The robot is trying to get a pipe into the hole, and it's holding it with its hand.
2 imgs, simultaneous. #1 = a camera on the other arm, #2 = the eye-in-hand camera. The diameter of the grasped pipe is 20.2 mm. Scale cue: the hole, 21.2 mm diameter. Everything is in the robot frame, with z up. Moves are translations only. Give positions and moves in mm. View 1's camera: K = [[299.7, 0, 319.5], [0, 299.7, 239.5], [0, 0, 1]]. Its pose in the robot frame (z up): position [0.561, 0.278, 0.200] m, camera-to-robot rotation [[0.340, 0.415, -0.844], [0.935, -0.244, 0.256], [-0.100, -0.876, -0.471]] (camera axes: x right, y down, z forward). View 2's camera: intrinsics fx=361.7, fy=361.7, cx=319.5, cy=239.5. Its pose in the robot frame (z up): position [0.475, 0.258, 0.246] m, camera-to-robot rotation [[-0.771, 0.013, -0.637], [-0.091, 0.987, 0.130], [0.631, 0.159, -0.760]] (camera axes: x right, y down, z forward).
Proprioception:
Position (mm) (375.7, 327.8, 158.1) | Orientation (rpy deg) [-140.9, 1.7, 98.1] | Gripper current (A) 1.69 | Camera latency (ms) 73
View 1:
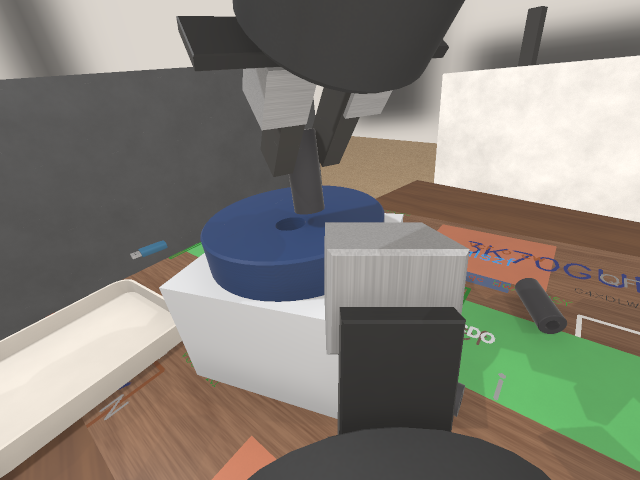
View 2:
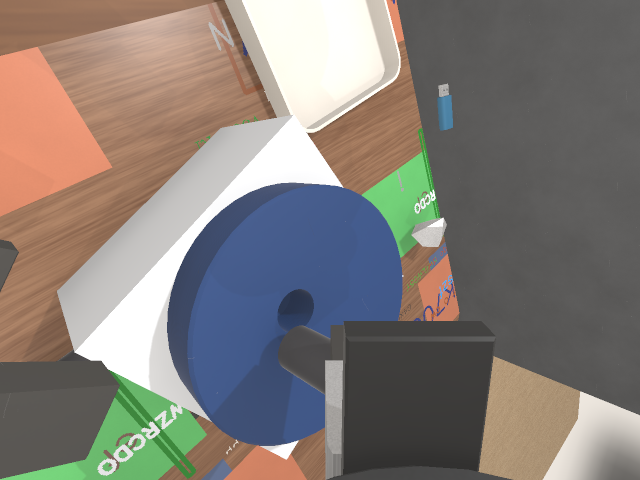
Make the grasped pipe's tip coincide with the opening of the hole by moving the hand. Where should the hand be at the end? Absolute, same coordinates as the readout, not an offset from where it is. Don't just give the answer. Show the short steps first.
Now at (375.7, 327.8, 158.1)
Move by (-5.8, -13.1, -9.4)
x: 375.7 - 5.8 = 369.9
y: 327.8 - 13.1 = 314.7
z: 158.1 - 9.4 = 148.7
Answer: (369.9, 314.7, 148.7)
